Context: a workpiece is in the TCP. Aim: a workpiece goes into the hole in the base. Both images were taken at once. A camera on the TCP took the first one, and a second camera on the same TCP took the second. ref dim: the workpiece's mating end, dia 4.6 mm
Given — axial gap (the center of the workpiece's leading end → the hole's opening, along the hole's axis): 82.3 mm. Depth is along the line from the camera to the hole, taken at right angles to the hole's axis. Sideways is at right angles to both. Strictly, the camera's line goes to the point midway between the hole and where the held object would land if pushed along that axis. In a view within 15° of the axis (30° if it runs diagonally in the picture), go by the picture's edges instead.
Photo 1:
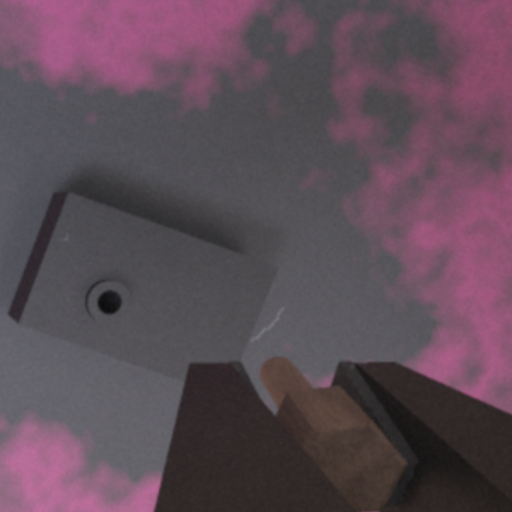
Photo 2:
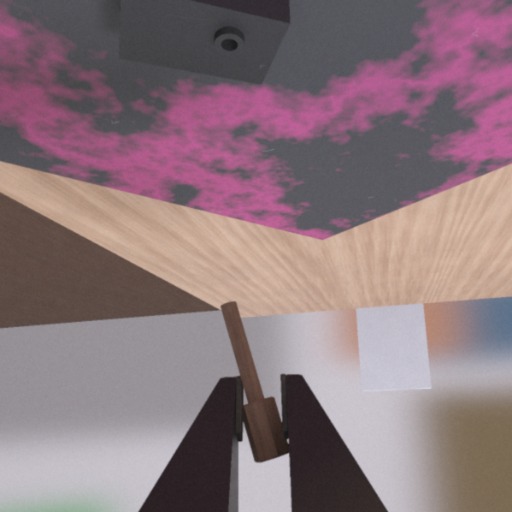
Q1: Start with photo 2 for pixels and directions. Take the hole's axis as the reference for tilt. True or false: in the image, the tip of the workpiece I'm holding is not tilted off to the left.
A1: False
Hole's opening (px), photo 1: x=109, y=302
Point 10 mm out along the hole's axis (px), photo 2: x=230, y=73
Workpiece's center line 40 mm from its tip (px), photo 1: x=340, y=460
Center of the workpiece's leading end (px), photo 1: x=278, y=373
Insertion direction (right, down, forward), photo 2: [-0.04, -0.98, 0.19]
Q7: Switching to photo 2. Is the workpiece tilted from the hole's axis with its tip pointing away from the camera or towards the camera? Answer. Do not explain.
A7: Away
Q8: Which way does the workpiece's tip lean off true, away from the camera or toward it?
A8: Away
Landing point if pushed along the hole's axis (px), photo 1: x=118, y=302
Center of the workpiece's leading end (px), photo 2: x=228, y=304
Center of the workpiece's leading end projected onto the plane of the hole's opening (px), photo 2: x=223, y=45
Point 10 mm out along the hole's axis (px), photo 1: x=121, y=308
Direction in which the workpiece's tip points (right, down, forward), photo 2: [-0.29, -0.93, 0.21]
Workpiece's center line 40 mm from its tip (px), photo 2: x=269, y=446
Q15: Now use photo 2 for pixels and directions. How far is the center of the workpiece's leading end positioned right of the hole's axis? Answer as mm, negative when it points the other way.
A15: -1.9
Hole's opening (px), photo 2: x=229, y=44
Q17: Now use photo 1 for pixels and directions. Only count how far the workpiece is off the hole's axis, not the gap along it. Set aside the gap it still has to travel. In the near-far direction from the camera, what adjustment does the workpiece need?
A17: Move it nearer the camera.
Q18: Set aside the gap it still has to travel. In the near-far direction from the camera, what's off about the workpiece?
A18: It's too far from the camera.
